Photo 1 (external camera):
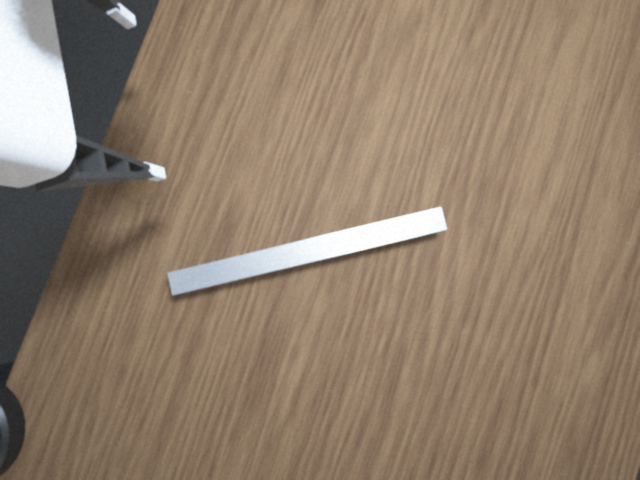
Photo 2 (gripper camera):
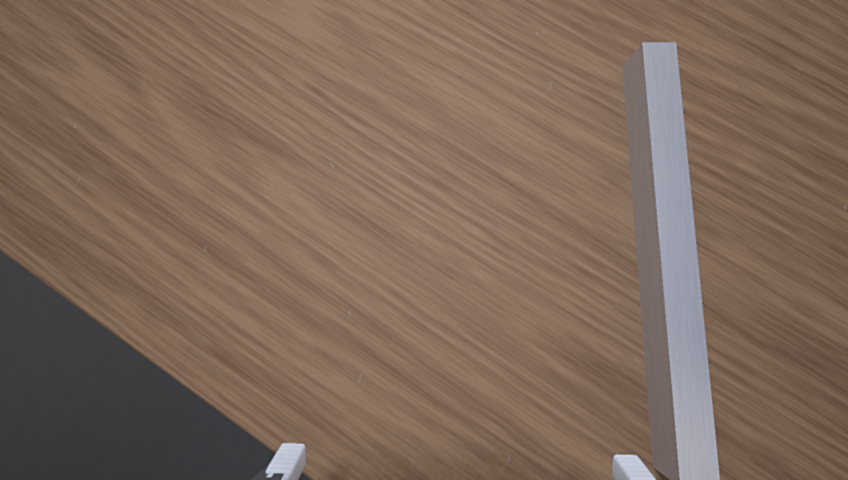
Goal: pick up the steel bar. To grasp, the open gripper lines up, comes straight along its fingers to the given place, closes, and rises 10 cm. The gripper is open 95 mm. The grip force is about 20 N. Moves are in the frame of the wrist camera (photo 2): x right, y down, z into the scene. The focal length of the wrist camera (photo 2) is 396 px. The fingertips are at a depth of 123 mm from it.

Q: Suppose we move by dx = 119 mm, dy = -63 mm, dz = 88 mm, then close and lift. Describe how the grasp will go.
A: It's held firmly, and lifts cleanly.

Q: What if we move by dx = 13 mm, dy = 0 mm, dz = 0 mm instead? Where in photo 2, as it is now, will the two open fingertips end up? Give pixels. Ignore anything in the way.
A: [345, 454] and [652, 465]

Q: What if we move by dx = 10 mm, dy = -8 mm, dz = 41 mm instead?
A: [359, 382] and [589, 389]

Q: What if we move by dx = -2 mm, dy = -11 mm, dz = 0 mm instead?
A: [300, 419] and [606, 429]
